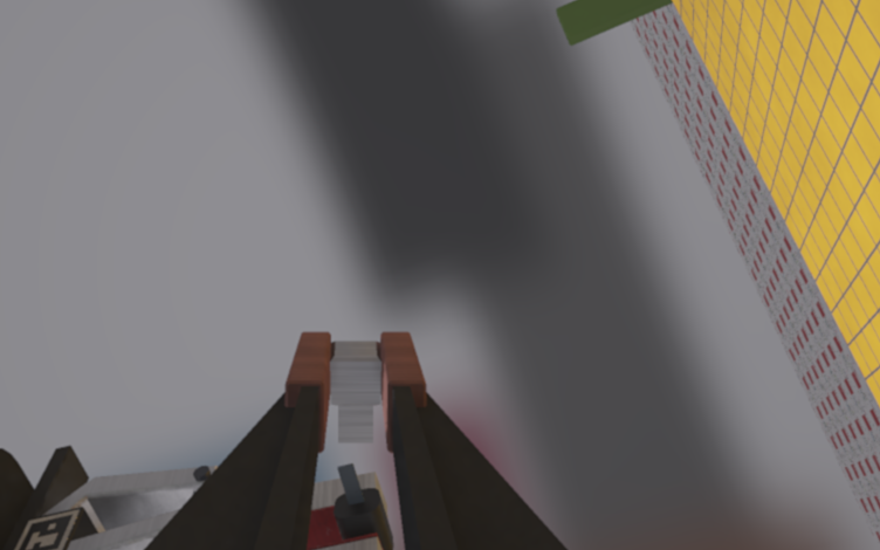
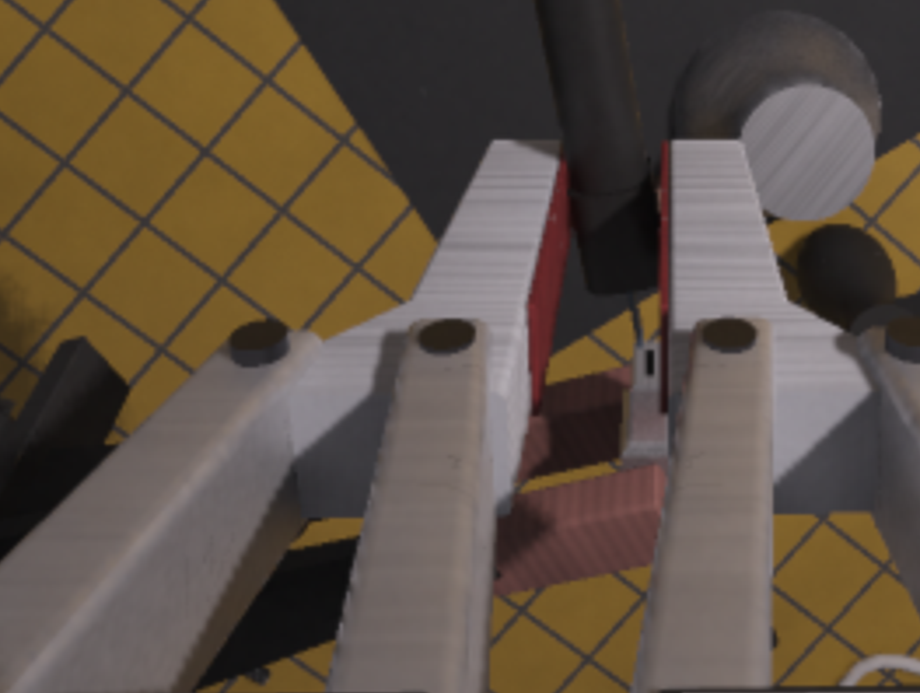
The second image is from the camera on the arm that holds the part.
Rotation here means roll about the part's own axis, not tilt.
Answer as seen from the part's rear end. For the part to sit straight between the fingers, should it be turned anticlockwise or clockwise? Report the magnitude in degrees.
0°
